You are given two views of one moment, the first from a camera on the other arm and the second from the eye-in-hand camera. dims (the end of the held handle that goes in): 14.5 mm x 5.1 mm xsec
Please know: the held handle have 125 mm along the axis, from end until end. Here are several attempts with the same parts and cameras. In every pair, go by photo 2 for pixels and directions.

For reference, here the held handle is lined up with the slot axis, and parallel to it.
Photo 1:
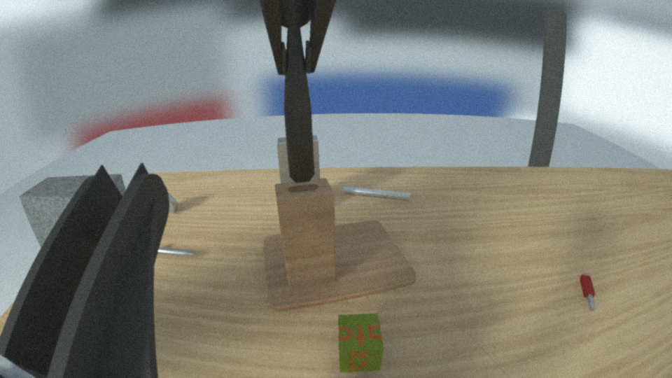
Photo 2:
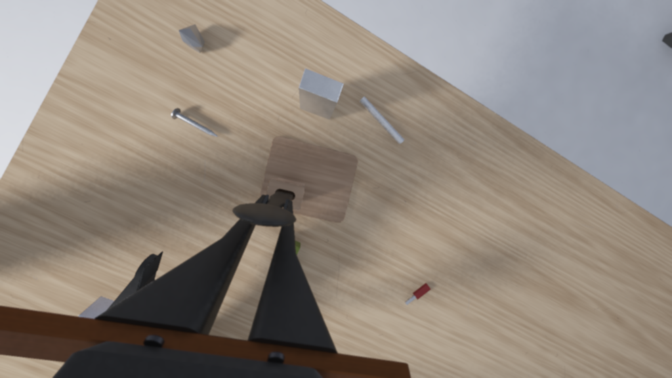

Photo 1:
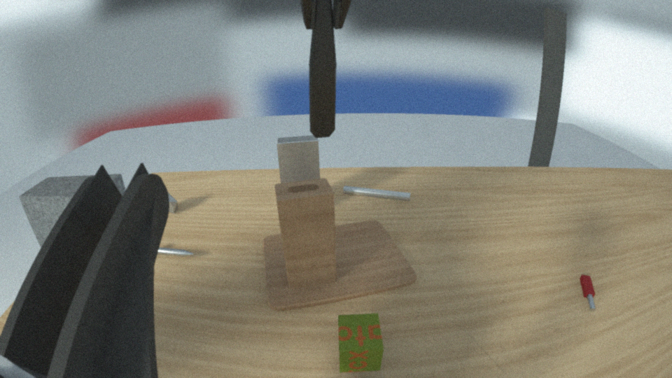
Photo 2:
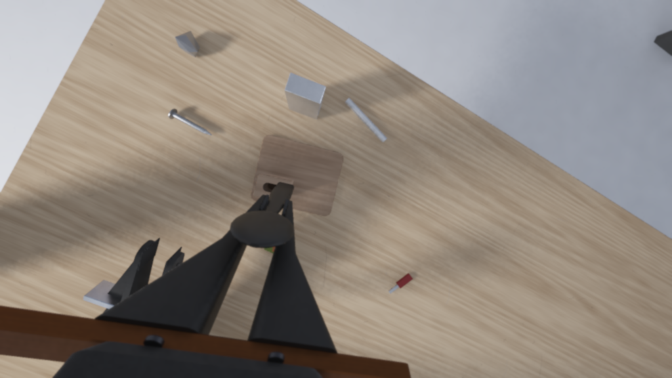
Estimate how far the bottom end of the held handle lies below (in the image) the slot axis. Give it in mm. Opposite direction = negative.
-4.0
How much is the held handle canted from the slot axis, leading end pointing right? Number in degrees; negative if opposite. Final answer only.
1
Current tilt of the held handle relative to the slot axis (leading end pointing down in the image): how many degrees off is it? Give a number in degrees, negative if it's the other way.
-8
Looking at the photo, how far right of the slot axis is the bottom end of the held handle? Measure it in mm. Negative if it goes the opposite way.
15.3
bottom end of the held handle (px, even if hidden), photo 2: [286, 185]
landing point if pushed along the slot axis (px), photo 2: [288, 184]
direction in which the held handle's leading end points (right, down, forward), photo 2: [-0.10, -0.20, 0.98]

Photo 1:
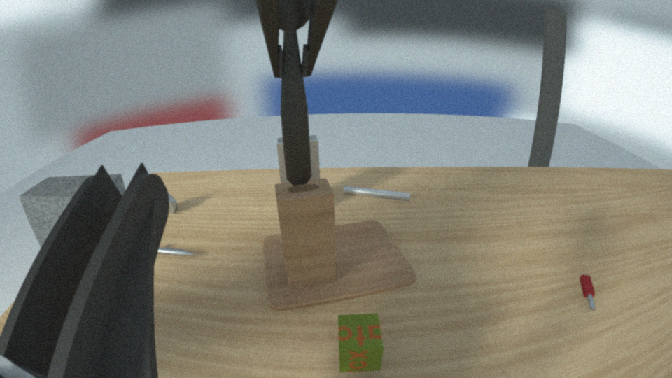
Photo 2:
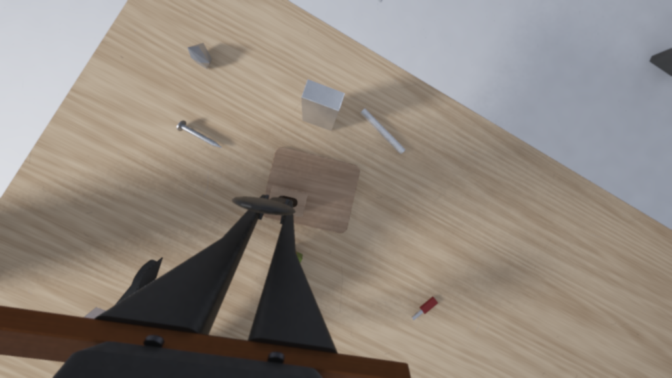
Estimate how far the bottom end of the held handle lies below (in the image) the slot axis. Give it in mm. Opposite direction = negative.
-0.2
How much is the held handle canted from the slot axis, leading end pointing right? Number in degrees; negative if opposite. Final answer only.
0
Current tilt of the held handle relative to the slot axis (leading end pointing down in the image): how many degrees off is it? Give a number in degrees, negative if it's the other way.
0
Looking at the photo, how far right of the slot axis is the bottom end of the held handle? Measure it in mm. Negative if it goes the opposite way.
-1.8
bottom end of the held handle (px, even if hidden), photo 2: [285, 201]
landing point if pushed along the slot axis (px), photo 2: [285, 201]
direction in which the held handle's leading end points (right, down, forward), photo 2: [-0.12, 0.03, 0.99]

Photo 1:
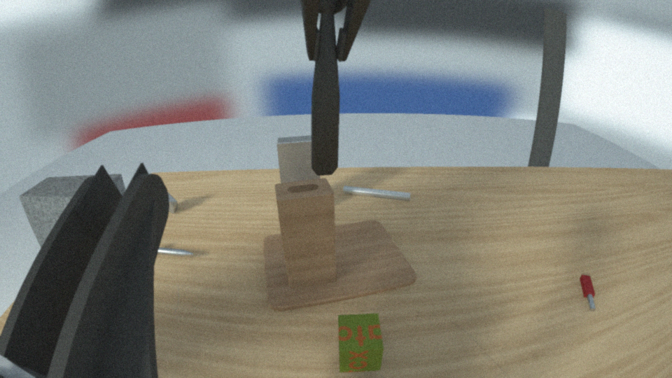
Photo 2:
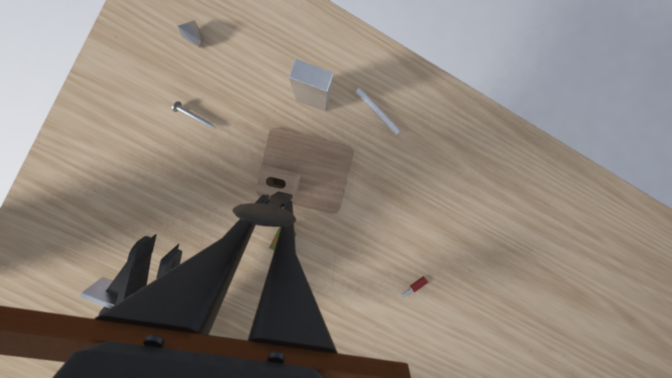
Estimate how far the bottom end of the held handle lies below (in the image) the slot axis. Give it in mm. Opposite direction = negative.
10.4
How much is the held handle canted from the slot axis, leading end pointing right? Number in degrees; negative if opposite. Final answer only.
-3
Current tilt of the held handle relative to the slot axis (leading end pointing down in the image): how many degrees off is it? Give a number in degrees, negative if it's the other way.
0
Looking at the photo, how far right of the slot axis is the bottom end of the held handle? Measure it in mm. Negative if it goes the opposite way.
9.2
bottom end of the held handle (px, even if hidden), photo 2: [284, 195]
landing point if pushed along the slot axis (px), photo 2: [286, 194]
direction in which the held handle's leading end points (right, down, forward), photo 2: [-0.12, -0.06, 0.99]
